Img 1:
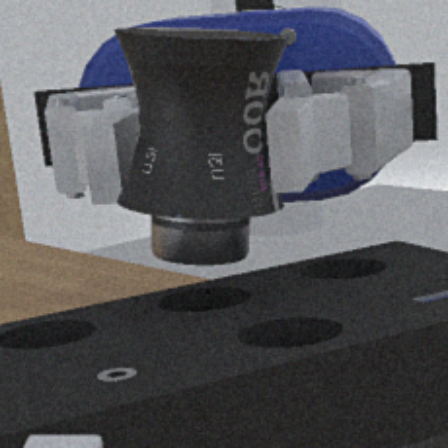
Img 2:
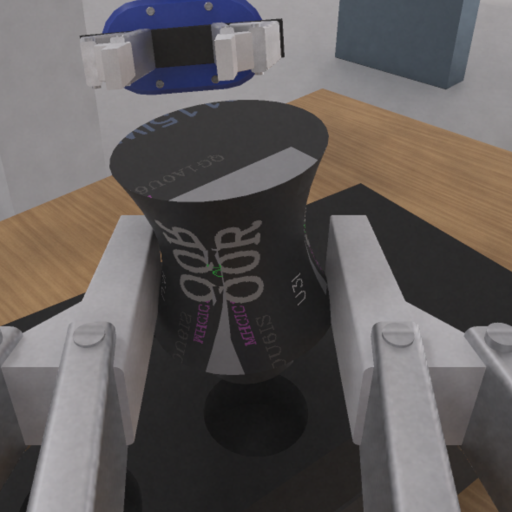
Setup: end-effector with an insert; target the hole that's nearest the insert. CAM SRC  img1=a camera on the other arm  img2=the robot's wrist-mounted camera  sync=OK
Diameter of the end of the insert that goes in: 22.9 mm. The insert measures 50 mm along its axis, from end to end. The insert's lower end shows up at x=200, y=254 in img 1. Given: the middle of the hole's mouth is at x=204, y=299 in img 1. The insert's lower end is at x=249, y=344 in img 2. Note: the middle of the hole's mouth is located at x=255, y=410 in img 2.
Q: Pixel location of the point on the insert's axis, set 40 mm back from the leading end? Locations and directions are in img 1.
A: x=202, y=78

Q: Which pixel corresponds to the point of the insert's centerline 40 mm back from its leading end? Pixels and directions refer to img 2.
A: x=225, y=189

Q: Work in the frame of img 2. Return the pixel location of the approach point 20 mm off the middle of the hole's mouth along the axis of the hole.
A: x=256, y=345

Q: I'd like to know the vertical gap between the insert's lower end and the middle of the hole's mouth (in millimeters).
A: 12.6 mm

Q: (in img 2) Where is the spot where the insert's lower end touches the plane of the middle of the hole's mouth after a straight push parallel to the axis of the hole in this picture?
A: x=249, y=383

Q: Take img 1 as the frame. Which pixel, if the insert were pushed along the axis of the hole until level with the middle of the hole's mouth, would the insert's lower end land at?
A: x=206, y=306

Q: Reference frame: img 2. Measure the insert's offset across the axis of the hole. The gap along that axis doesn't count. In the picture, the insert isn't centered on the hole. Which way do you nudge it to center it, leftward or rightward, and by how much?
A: Rightward, 1.5 mm

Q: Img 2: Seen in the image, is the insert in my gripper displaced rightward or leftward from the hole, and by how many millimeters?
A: Leftward, 1.5 mm

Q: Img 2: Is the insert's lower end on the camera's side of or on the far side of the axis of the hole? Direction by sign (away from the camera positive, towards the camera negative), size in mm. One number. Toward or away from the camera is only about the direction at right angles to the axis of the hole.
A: 7.2

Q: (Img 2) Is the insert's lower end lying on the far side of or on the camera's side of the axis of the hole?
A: Far side

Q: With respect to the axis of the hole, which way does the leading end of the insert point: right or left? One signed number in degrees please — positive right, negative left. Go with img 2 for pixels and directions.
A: 6.7

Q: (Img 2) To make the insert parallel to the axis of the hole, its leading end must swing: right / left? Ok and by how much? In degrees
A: Left, 6.7°
